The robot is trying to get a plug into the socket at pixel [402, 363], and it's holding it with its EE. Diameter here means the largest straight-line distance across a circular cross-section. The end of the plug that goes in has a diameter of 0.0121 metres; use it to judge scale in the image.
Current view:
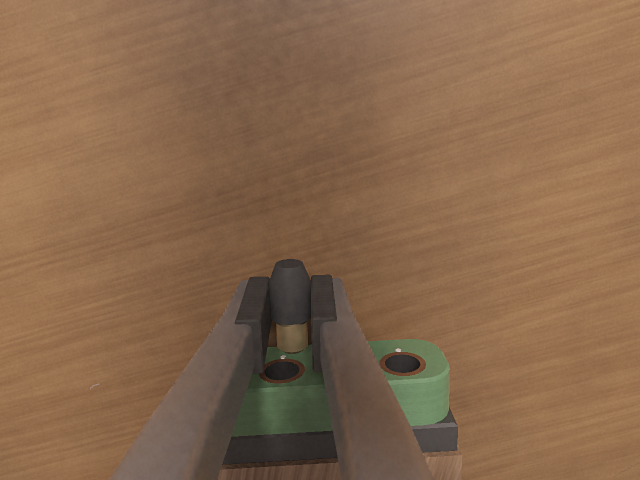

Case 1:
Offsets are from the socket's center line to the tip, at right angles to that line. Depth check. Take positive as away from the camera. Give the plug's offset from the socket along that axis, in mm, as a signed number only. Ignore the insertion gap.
+13
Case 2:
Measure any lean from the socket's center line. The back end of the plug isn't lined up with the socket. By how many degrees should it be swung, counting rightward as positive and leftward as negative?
-1.9°
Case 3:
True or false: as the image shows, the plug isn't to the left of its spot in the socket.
False
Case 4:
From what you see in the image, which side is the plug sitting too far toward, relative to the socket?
The left
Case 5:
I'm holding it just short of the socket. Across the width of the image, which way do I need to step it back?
To the right.
